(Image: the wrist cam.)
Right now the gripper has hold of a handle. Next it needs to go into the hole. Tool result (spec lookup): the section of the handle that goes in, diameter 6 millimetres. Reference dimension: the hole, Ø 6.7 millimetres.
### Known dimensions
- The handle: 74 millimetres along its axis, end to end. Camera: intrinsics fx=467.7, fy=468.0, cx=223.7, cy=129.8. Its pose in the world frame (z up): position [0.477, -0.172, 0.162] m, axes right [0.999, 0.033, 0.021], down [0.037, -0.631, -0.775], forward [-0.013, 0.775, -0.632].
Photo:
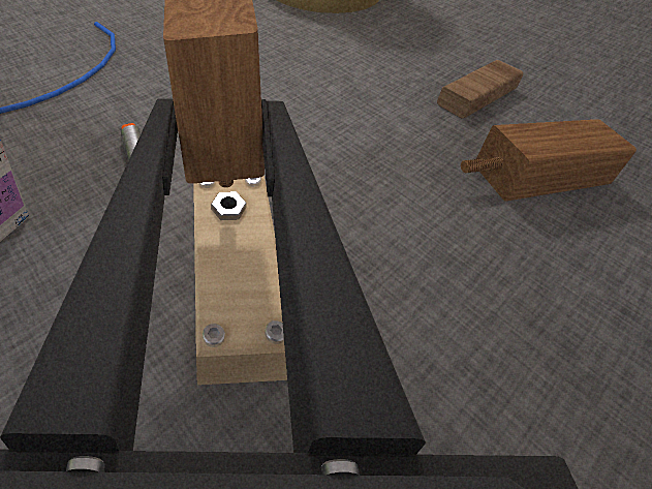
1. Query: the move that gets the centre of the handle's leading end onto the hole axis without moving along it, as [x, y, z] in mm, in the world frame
[1.3, -0.7, 0.0]
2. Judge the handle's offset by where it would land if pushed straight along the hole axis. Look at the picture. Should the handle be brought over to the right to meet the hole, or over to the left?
right
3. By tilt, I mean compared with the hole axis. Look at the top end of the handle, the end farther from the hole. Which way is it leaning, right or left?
Left
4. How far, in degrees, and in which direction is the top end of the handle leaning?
5° to the left
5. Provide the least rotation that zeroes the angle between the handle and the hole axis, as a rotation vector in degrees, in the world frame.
[-8, 5, 0]
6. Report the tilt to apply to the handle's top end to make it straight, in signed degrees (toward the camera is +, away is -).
-8°
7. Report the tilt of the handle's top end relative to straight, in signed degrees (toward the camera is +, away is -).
+8°
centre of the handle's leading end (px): (226, 181)
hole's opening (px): (228, 202)
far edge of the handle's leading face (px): (226, 175)
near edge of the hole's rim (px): (228, 209)
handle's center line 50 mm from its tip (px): (216, 81)
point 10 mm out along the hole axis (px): (229, 184)
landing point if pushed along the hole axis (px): (225, 201)
